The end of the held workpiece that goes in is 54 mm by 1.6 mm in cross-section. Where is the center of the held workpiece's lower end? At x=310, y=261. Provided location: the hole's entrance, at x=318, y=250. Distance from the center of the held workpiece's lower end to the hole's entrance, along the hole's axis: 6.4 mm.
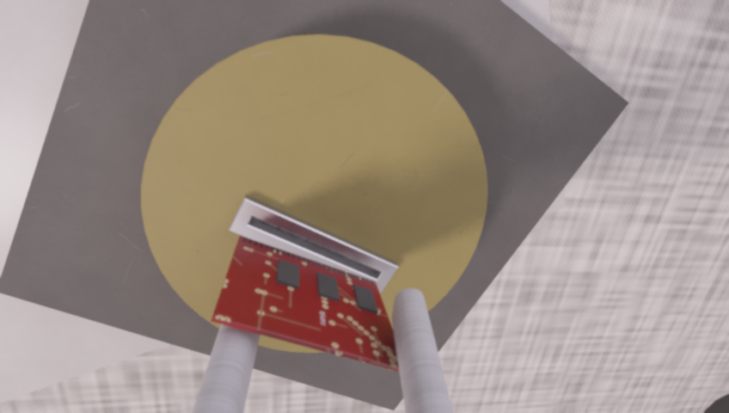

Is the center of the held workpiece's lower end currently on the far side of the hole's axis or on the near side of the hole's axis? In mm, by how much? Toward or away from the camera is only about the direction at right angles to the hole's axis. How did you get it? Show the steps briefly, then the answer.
Leading end at x=310, y=261, hole at x=318, y=250
Gap along the axis ≈ 6.4 mm
Pushed straight in, it lands at x=310, y=252
Its miss has a component of 1.8 px to the far side
Scale that way ≈ 2.27 px/mm
Offset = 1.8 / 2.27 = 0.8 mm
Answer: far side, 0.8 mm

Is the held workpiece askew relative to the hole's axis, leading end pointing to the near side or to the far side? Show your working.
Leading end at x=310, y=261
30 mm back along its center line: x=313, y=309
If it were straight, that would be at x=312, y=312
The difference has a component of 3.5 px to the near side
At about 2.73 px/mm, that's 3.5 / 2.73 = 1.3 mm
Its tail end leans asin(1.3 / 30) = 2° that way, so its leading end points to the far side
Answer: far side

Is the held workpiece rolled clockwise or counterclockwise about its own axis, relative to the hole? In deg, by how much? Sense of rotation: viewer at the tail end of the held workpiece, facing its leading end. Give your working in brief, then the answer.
Across its leading end, its midline runs from x=241, y=237 to x=373, y=282
Matched to the hole, that would run from x=243, y=232 to x=370, y=286
So it's rolled about 4° counterclockwise
Answer: counterclockwise, 4 degrees

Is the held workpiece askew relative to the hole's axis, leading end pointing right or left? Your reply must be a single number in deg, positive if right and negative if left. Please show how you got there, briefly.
Leading end at x=310, y=261
30 mm back along its center line: x=313, y=309
If it were straight, that would be at x=312, y=312
The difference has a component of 1.4 px right
At about 3.38 px/mm, that's 1.4 / 3.38 = 0.4 mm
Its tail end leans asin(0.4 / 30) = 1° that way, so its leading end points left
Answer: -1

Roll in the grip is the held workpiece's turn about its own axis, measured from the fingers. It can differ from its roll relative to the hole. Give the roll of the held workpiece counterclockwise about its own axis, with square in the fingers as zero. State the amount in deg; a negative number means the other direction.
-22

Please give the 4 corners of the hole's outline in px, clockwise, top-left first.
x=251, y=216, x=382, y=272, x=377, y=279, x=247, y=225

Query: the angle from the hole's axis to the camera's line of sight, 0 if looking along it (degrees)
29 degrees

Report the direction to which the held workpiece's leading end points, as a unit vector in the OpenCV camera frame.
[-0.16, -0.34, 0.92]
